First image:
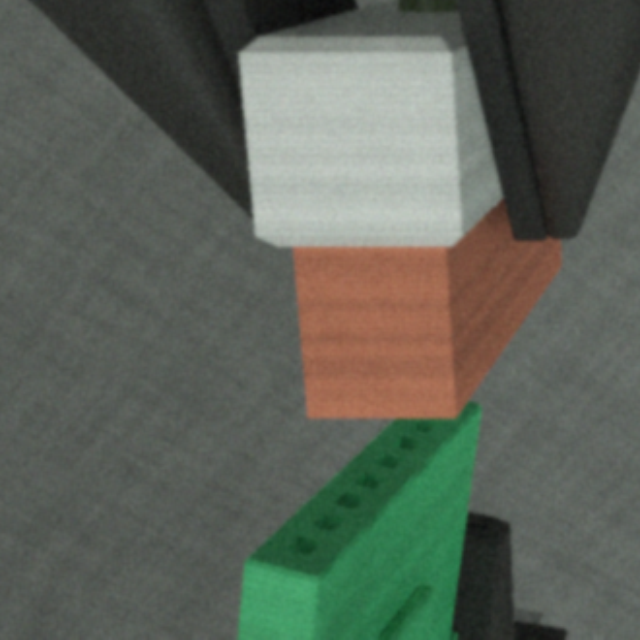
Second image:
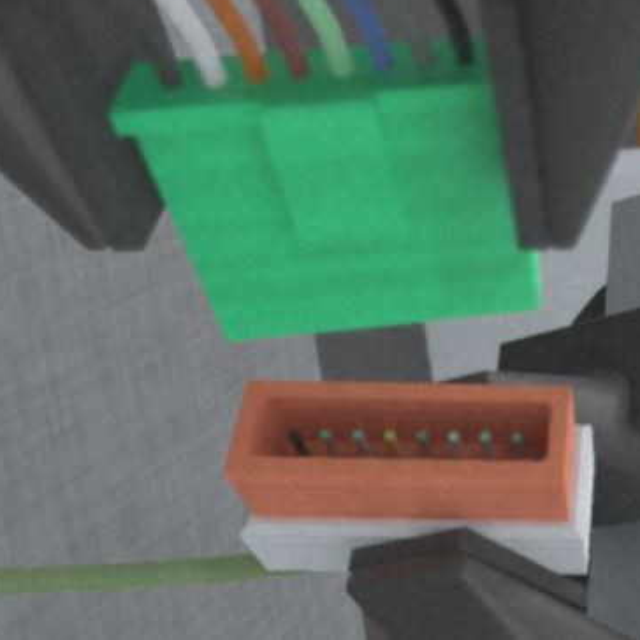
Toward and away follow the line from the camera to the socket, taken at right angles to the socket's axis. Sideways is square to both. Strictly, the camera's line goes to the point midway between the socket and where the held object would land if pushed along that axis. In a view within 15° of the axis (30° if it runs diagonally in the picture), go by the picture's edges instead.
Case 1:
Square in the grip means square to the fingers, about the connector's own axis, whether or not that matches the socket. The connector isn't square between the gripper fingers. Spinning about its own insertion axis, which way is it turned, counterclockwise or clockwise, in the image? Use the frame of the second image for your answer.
counterclockwise
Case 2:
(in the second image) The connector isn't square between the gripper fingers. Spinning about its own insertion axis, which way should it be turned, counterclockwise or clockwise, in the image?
clockwise
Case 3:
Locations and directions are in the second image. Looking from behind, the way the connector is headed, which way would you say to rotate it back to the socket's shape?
Clockwise.
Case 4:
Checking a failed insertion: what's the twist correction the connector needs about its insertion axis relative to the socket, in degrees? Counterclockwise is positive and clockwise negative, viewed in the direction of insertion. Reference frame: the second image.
-7.5°
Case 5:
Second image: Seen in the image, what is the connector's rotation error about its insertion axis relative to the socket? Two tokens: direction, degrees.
anticlockwise 7.5
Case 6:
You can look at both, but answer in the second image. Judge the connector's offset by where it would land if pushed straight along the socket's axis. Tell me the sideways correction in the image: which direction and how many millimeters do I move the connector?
Left, 2 mm
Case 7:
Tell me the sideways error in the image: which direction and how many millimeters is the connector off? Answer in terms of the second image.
Right, 2 mm
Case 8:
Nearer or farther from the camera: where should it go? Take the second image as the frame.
nearer
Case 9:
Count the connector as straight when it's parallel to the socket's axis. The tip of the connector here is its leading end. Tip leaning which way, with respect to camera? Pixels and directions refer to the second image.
Toward the camera.
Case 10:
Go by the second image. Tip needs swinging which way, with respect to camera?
Away from the camera.
